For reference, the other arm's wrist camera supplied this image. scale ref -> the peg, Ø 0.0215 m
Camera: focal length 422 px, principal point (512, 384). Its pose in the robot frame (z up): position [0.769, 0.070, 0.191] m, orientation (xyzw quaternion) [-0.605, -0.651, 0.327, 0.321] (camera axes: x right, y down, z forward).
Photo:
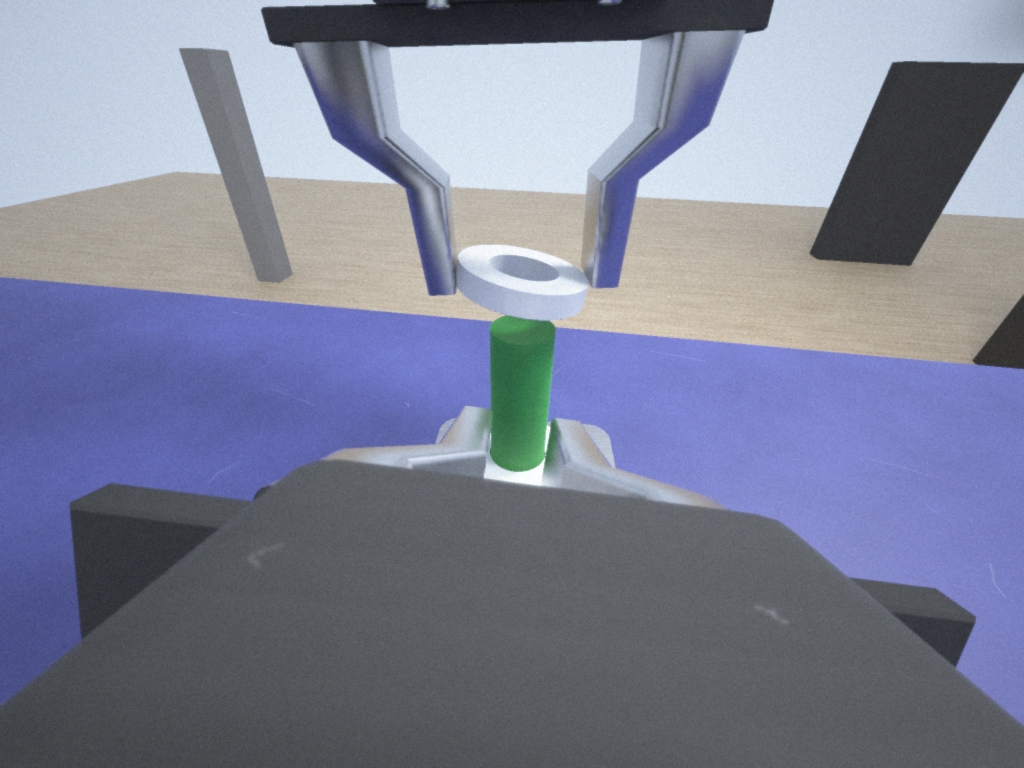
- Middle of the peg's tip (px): (522, 328)
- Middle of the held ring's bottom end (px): (519, 291)
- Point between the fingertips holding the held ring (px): (522, 279)
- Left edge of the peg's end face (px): (489, 327)
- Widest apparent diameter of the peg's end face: 66 px
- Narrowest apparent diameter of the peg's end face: 31 px
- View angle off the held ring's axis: 69 degrees
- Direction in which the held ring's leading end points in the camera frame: [-0.19, 0.82, 0.55]
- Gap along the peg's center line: 11 mm
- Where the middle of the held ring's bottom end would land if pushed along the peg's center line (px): (518, 321)
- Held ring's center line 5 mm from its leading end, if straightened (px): (520, 276)
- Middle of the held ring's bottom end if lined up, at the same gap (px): (524, 297)
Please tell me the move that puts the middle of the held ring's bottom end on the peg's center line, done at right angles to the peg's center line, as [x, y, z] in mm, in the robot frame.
[4.4, 1.6, 0.0]
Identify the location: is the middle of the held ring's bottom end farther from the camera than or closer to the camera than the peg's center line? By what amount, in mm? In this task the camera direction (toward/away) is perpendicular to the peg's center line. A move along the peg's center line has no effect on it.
4 mm farther
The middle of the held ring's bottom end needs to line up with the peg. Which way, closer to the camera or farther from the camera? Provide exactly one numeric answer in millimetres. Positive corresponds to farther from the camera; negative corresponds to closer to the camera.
-4
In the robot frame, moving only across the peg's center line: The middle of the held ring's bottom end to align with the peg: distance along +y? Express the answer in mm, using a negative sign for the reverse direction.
2
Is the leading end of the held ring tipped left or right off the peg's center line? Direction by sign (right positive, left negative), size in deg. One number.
-9
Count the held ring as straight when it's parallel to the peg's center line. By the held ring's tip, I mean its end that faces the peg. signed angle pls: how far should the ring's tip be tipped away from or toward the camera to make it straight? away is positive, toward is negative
+2°
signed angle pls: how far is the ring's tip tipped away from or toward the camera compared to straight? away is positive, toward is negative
-2°
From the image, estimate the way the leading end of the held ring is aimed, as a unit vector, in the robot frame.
[0.04, -0.16, -0.99]
